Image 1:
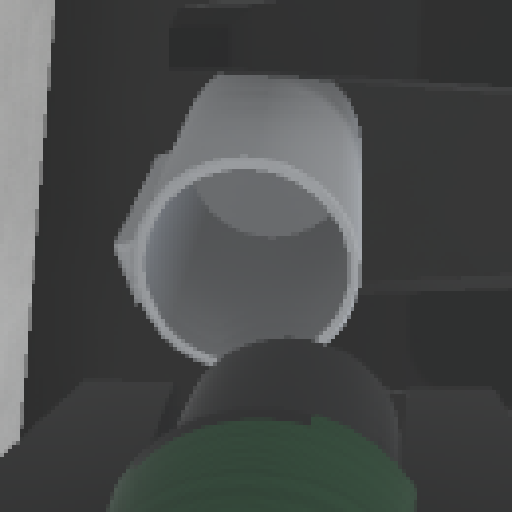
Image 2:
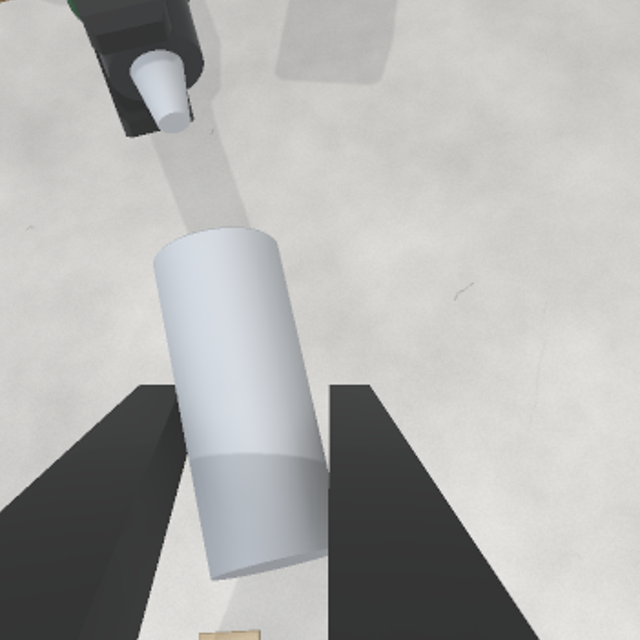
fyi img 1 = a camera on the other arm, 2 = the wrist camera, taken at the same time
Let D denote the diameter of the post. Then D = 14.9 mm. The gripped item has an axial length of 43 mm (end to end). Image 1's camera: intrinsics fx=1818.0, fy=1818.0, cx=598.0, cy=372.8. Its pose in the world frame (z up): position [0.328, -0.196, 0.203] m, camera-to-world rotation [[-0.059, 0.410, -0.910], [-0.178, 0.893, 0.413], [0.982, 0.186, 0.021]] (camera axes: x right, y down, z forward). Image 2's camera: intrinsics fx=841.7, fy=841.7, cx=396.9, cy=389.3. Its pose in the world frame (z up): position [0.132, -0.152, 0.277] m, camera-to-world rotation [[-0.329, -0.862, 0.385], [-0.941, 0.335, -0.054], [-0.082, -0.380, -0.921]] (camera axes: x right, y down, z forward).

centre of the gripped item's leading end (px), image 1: [247, 268]
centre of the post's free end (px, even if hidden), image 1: [304, 371]
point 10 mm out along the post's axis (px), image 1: [315, 312]
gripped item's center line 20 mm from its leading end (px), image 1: [261, 202]
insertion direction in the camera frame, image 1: [0.06, 0.43, -0.90]
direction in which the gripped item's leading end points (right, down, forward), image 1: [0.12, 0.34, -0.93]
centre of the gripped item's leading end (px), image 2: [216, 255]
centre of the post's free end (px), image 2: [174, 123]
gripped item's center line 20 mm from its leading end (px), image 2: [244, 392]
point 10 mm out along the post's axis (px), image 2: [194, 183]
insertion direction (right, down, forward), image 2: [-0.34, -0.90, 0.27]
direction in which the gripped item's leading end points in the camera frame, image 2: [-0.23, -0.94, 0.23]
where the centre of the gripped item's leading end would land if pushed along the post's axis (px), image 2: [181, 147]
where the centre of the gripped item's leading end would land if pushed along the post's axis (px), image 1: [217, 370]
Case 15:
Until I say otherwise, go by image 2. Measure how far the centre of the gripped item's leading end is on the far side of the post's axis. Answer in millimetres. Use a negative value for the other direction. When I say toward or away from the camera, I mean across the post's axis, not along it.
6
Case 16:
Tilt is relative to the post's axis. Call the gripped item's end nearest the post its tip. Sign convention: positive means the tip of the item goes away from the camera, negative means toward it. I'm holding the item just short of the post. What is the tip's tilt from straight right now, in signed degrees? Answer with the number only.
-3
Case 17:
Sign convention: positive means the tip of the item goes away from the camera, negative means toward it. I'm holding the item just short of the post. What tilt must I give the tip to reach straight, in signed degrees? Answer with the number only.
3
